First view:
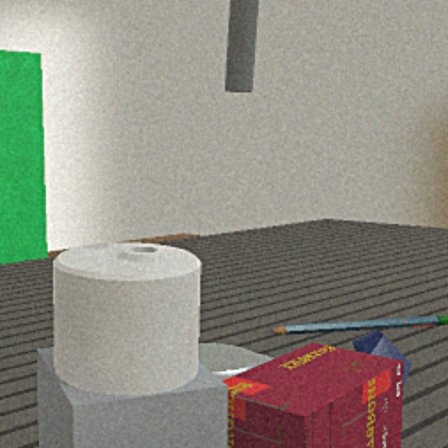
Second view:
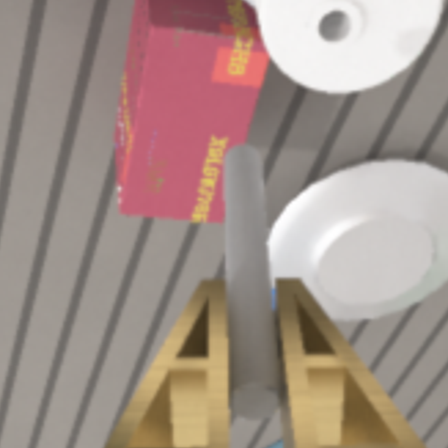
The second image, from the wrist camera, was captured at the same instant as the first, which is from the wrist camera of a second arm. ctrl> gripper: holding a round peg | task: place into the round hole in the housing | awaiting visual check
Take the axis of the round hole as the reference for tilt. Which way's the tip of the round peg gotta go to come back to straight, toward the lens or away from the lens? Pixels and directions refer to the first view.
Toward
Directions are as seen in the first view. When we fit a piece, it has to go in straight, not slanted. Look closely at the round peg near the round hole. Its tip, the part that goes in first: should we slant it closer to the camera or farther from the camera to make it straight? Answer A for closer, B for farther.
A
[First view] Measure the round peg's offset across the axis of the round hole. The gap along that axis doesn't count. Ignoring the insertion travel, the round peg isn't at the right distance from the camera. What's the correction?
Move it farther from the camera.
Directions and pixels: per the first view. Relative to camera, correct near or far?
Far
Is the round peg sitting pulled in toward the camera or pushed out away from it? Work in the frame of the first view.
Pulled in toward the camera, 6.3 mm.
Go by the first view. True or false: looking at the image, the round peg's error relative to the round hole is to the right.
True
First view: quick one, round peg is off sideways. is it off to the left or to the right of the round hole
to the right
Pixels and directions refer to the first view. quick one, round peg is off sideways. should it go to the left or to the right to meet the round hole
to the left
